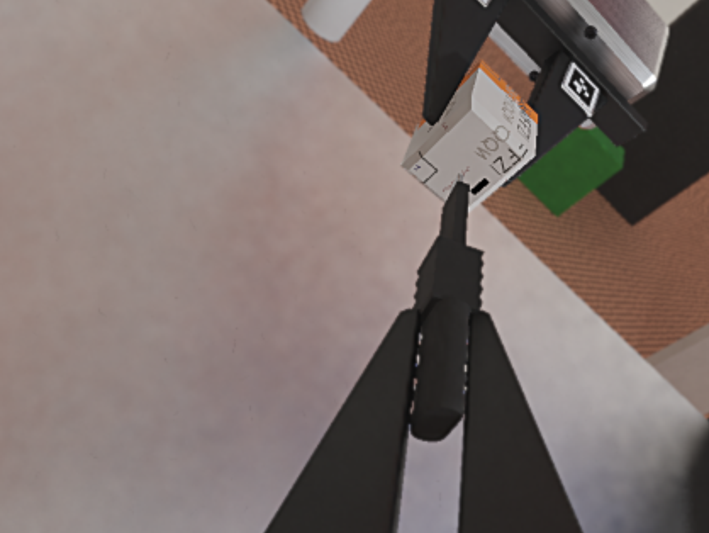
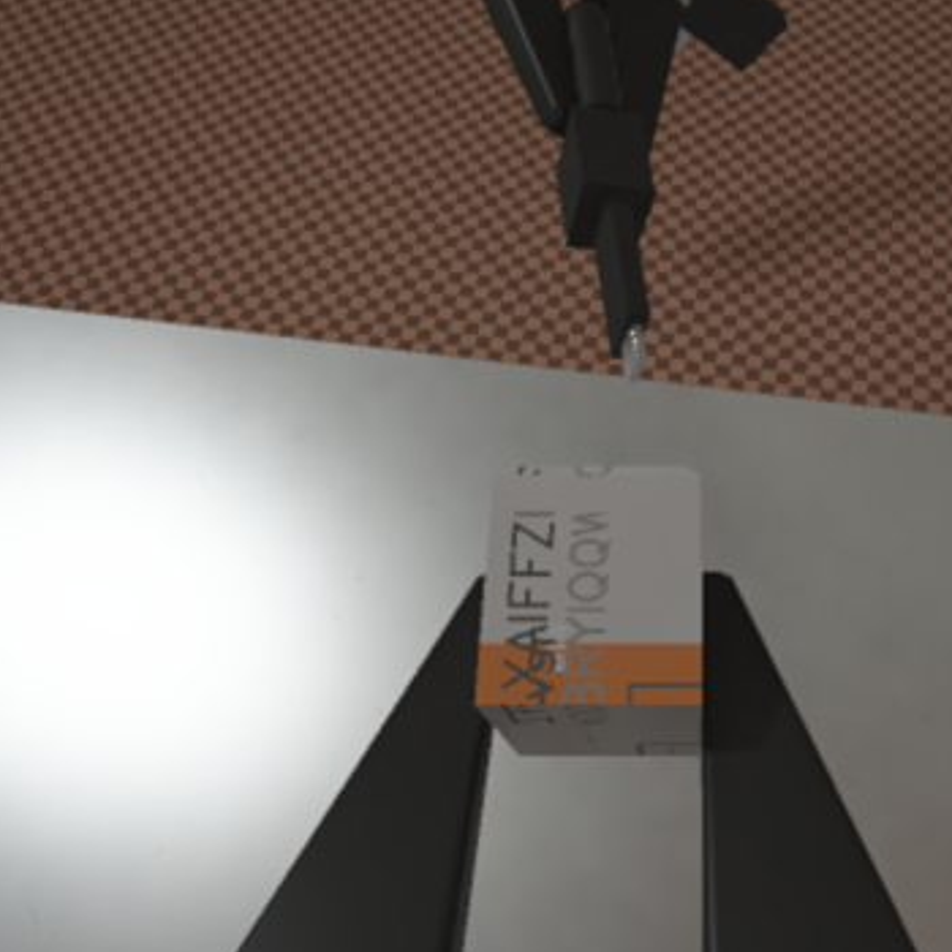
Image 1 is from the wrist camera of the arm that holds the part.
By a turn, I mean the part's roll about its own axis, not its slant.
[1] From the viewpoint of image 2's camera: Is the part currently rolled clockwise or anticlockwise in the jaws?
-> Anticlockwise
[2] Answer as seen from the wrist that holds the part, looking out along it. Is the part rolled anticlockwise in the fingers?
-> No
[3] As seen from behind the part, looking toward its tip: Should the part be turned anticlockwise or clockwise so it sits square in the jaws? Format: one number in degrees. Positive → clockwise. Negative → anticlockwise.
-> -25
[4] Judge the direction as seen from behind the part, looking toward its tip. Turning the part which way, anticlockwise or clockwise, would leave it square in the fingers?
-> Anticlockwise
